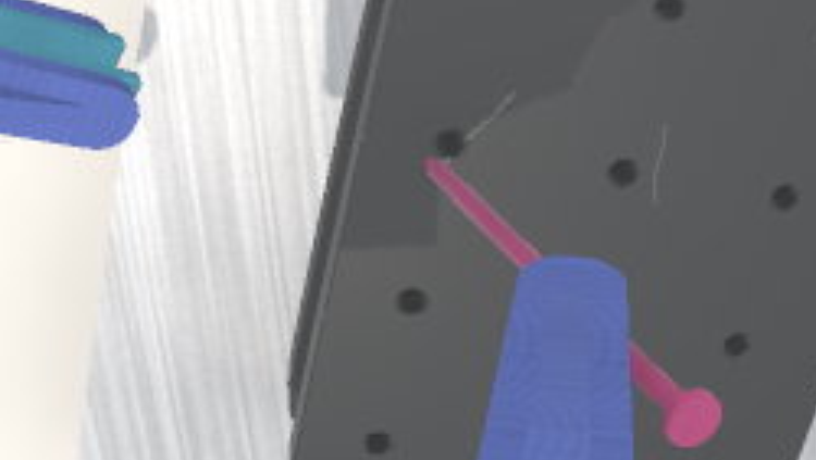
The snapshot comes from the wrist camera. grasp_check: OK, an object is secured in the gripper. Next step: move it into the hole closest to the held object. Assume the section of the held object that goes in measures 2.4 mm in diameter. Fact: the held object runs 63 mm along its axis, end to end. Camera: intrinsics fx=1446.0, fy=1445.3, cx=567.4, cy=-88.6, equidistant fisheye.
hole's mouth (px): (450, 144)
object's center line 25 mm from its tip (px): (511, 243)
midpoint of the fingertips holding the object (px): (569, 317)
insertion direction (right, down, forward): [-0.17, -0.23, 0.96]
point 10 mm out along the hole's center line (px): (459, 177)
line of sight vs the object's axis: 30°

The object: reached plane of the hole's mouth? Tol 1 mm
yes
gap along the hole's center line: 0 mm
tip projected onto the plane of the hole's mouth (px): (426, 157)
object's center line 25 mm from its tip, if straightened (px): (447, 252)

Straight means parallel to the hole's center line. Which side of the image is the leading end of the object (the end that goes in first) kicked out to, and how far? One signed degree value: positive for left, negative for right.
16°
